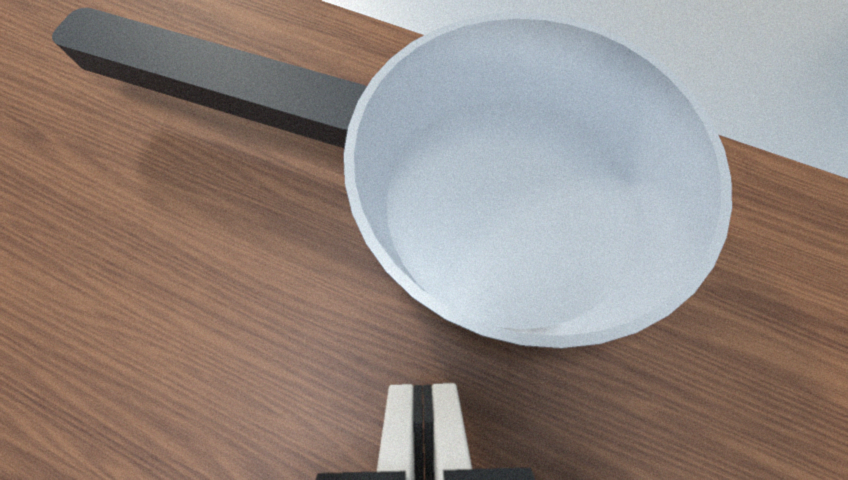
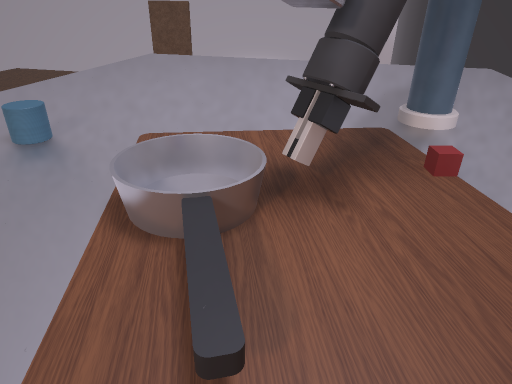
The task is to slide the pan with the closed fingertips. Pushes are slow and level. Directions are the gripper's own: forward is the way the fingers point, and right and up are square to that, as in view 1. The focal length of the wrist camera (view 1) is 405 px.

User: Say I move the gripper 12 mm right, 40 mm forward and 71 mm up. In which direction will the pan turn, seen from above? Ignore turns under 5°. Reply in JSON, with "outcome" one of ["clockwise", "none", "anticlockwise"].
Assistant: {"outcome": "clockwise"}

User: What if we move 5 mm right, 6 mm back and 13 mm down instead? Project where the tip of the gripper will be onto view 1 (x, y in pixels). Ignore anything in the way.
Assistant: [444, 473]
